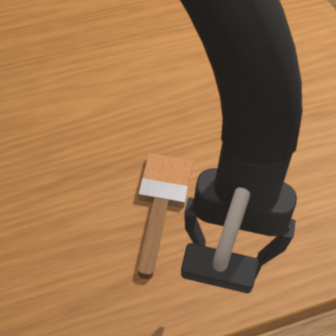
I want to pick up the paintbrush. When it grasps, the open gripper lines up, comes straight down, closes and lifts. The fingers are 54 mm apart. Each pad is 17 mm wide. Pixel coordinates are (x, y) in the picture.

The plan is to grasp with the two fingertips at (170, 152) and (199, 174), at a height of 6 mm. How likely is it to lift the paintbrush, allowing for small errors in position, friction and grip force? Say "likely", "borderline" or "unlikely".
unlikely
